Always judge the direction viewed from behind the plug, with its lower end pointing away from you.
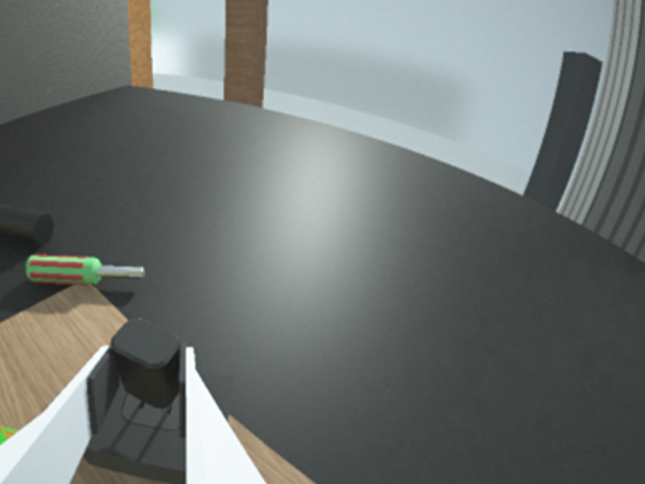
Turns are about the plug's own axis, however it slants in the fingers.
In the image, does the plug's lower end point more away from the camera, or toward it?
Away
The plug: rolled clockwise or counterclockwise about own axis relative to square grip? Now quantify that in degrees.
30° clockwise
